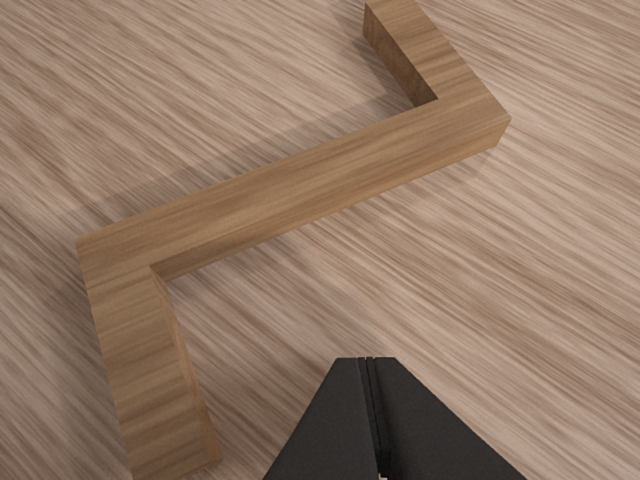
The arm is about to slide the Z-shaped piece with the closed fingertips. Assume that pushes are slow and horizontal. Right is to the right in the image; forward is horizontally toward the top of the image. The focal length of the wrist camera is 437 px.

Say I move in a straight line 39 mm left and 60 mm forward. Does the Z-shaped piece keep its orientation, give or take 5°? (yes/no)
no

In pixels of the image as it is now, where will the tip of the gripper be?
(228, 164)

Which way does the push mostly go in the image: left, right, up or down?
up

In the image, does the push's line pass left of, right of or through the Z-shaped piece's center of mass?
Left of it

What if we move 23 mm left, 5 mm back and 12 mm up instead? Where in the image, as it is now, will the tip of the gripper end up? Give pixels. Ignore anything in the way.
(263, 382)
